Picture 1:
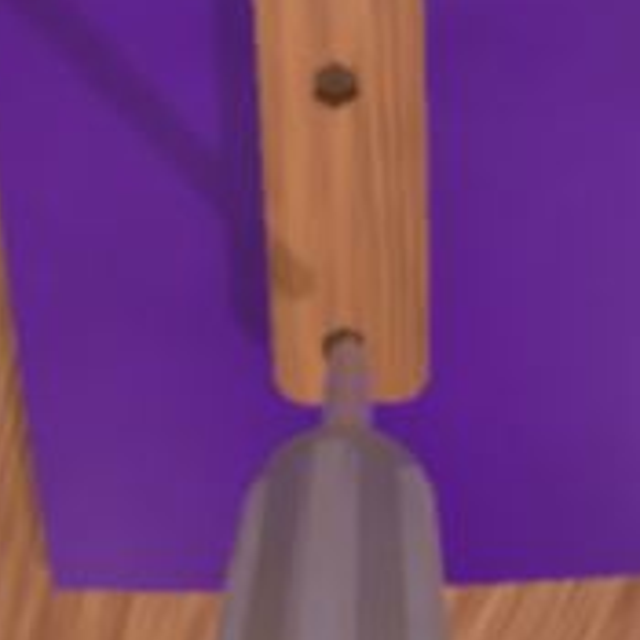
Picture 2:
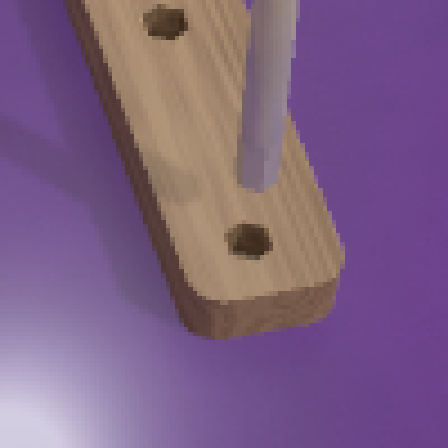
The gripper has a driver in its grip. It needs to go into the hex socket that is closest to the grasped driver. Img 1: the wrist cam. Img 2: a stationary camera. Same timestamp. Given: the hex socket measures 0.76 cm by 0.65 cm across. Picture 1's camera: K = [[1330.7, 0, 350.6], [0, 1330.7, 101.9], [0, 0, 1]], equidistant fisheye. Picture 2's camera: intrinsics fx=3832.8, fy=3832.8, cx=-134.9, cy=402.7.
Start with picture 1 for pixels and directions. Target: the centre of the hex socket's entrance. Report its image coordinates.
(344, 348)

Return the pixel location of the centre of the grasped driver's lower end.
(348, 356)

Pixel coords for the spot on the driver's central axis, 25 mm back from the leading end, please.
(346, 415)

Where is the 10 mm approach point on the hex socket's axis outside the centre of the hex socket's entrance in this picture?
(343, 376)

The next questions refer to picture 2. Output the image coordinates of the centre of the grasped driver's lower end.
(255, 179)

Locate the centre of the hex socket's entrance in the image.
(248, 240)

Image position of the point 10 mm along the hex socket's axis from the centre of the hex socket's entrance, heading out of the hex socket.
(257, 201)

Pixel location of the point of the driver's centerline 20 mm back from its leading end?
(266, 84)

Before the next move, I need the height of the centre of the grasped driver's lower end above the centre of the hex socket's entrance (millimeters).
10.6

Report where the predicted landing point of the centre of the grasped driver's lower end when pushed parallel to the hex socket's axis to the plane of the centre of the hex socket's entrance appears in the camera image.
(247, 220)

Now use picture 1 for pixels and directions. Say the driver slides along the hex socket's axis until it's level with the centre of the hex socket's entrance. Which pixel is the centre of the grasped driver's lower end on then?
(348, 327)

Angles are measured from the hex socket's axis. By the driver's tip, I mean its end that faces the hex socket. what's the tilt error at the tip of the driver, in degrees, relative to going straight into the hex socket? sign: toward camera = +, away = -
-7.4°

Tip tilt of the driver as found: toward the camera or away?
As found, the tip is tilted 7.4° away from the camera.

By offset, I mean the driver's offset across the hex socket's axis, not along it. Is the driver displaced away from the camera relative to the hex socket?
No

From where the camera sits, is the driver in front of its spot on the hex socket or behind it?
in front

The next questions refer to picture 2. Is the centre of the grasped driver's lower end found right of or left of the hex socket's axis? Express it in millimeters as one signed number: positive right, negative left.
-0.9

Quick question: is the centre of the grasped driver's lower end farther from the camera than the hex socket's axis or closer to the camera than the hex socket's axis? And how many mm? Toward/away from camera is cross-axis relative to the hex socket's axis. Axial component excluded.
3.7 mm farther

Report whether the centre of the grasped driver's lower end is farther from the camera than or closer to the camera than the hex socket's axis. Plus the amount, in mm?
3.7 mm farther
